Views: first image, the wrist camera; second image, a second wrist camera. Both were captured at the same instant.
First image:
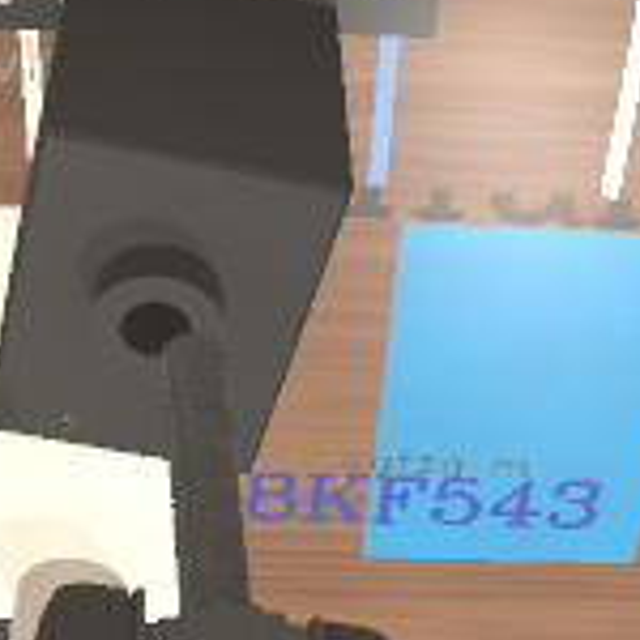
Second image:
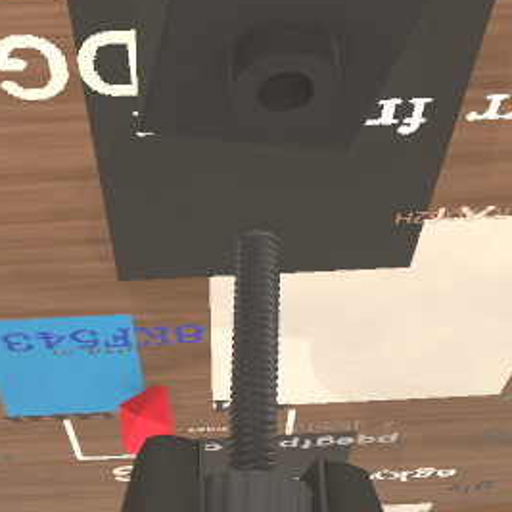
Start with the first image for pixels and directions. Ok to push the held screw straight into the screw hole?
Not yet. Swing the held screw's back end 5° left, pivoting on its tip. Move the held screw 3.7 mm left and 10.6 mm away from the camera. Then push it straight in.
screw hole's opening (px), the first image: (155, 329)
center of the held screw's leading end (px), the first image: (192, 353)
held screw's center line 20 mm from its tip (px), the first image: (207, 517)
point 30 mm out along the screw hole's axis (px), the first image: (141, 545)
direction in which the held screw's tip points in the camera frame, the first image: [-0.04, -0.77, 0.64]
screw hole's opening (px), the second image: (285, 92)
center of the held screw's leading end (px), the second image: (258, 241)
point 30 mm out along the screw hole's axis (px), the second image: (304, 300)
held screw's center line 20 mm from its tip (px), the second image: (254, 378)
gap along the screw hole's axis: 15.5 mm
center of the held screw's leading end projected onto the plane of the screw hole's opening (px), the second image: (251, 143)
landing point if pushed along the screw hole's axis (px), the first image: (196, 251)
